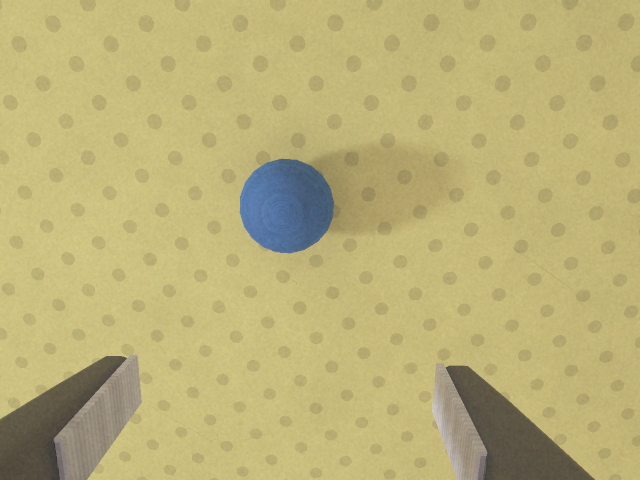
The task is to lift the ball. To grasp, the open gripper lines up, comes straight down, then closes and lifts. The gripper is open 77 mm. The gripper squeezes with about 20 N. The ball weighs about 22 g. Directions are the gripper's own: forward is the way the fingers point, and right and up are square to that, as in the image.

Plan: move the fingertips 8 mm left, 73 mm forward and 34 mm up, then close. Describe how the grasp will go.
It slips out of the fingers as they lift.

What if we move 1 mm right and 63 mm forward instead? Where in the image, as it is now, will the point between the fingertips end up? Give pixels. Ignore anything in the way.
(304, 295)

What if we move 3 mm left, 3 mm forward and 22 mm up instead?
(275, 298)
